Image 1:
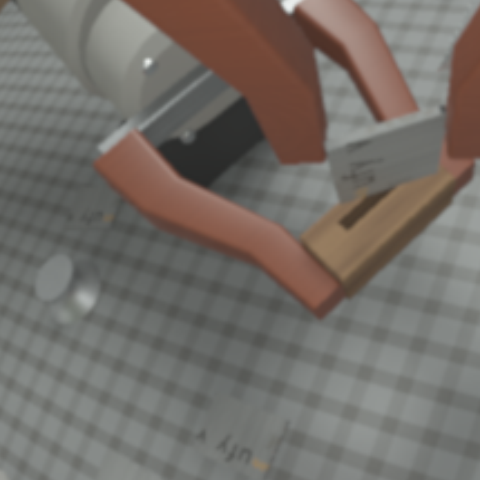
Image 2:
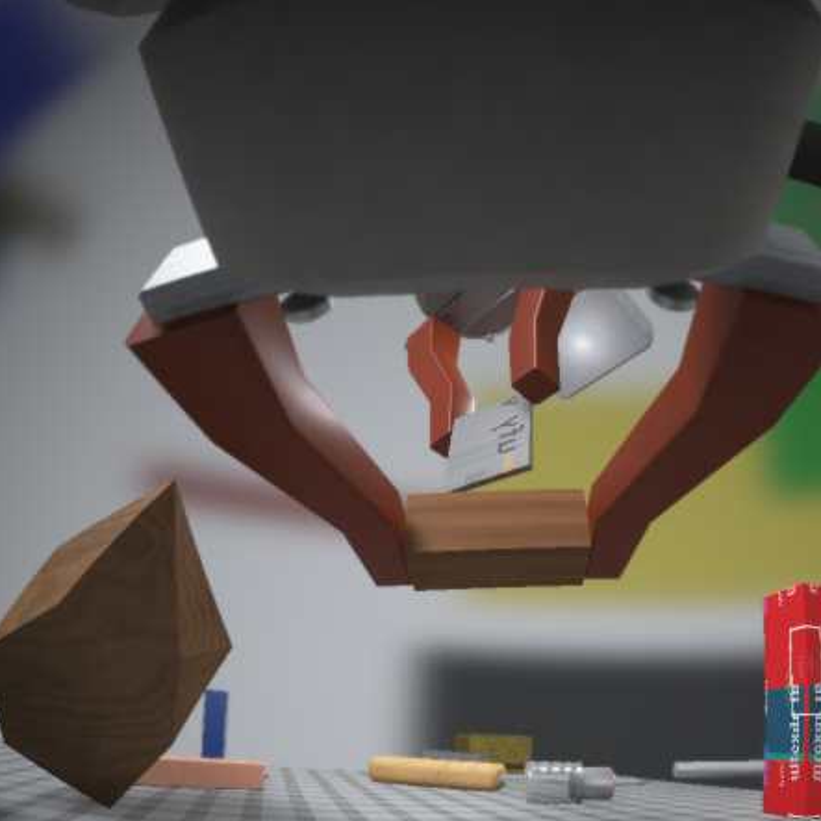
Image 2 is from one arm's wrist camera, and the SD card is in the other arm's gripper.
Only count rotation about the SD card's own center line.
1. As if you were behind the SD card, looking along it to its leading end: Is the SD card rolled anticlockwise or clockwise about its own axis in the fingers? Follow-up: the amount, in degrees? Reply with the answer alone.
Anticlockwise, 17.3°
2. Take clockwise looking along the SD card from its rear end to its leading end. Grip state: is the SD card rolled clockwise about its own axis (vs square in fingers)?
No
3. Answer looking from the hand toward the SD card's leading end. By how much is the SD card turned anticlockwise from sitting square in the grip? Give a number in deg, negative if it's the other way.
17.3
